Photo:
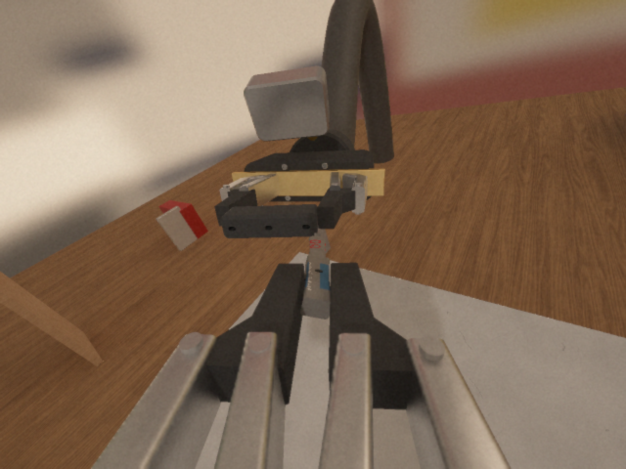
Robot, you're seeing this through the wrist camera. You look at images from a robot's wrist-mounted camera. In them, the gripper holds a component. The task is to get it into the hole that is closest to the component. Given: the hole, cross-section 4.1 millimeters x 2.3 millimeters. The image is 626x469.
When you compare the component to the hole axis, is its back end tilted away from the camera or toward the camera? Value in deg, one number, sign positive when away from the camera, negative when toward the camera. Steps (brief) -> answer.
If it were straight, the component would be seen about 25° from end-on
It's seen about 25° from end-on
Its back end leans 25 - 25 = 0°
=> 0
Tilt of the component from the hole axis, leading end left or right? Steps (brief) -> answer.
Leading end at [317, 234]
50 mm back along its center line: [316, 307]
If it were straight, that would be at [307, 307]
The difference has a component of 8.8 px right
At about 3.46 px/mm, that's 8.8 / 3.46 = 2.5 mm
Its back end leans asin(2.5 / 50) = 3° that way, so its leading end points left
=> Left
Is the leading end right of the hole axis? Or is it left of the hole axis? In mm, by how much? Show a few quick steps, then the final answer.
Leading end at [317, 234], hole at [306, 226]
Gap along the axis ≈ 10.2 mm
Pushed straight in, it lands at [318, 226]
Its miss has a component of 12.6 px right
Scale that way ≈ 1.96 px/mm
Offset = 12.6 / 1.96 = 6.4 mm
=> Right, 6.4 mm
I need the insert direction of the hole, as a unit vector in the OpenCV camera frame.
[0.08, -0.42, 0.90]
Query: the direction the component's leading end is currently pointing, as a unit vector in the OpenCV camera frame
[0.03, -0.42, 0.91]
